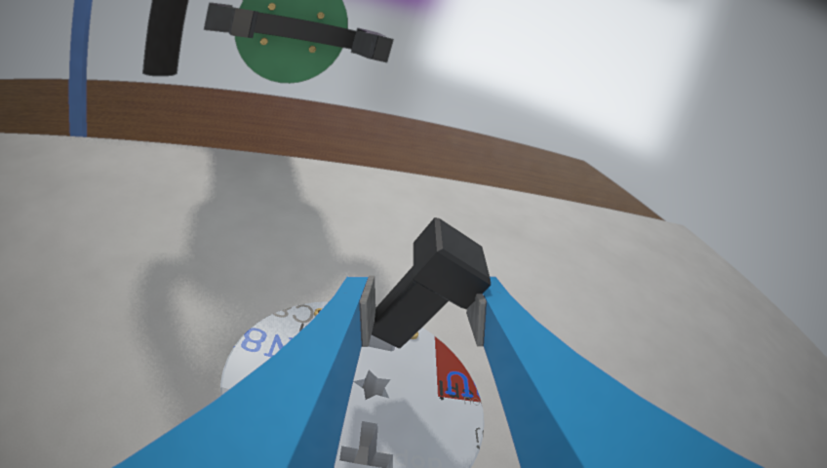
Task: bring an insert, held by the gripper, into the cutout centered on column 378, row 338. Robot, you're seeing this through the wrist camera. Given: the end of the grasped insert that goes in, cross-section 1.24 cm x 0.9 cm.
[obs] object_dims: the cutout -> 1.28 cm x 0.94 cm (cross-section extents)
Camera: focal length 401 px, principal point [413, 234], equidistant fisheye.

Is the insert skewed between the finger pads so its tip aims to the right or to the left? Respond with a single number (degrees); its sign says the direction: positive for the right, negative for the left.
-36
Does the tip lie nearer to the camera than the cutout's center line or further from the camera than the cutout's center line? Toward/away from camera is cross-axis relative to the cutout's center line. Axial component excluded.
Nearer
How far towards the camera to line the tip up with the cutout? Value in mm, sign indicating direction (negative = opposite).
-13.8
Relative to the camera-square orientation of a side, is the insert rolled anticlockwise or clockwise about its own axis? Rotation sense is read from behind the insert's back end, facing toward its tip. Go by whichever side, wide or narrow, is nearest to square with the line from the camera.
Anticlockwise
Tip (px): [385, 331]
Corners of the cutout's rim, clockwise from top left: [362, 326], [395, 333], [394, 351], [359, 344]
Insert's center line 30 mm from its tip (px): [447, 265]
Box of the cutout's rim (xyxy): [359, 326, 395, 351]
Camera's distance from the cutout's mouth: 14.5 cm
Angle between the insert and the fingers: 74 deg
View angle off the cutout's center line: 46 deg
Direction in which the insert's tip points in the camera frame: [-0.58, 0.70, 0.41]
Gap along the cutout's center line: 17.4 mm
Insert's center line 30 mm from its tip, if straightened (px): [411, 250]
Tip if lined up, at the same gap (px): [389, 302]
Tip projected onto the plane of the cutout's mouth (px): [373, 367]
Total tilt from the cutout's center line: 20 deg
